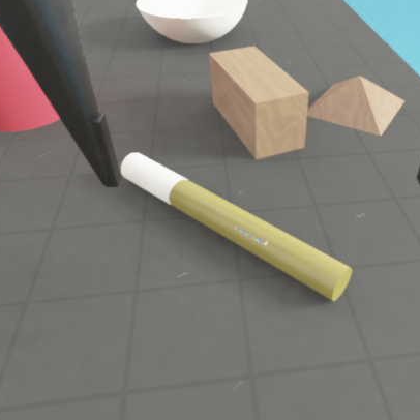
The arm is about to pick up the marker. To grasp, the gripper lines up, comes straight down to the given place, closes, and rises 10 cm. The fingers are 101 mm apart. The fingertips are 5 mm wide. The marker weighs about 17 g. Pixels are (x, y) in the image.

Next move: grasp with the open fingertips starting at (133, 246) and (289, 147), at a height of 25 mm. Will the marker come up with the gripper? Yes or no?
No
